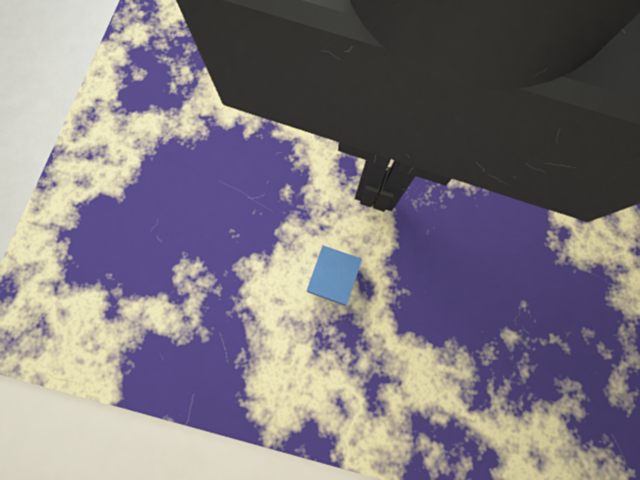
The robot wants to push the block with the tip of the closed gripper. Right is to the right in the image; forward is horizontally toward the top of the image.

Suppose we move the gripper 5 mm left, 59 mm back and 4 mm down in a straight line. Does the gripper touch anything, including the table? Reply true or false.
true
